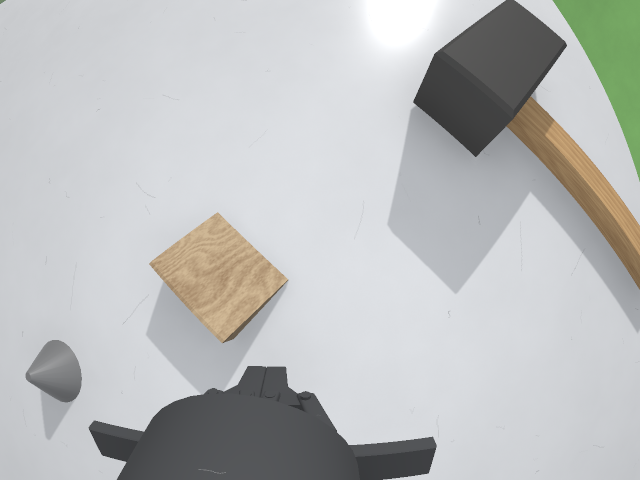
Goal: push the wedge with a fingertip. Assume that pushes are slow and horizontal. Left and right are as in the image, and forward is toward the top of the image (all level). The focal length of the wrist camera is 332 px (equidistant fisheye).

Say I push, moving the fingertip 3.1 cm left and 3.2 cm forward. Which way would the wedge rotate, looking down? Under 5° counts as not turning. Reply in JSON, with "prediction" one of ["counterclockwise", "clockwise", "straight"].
{"prediction": "clockwise"}

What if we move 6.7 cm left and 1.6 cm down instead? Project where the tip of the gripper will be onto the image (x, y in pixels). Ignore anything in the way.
[161, 362]

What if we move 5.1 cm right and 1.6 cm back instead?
[368, 407]
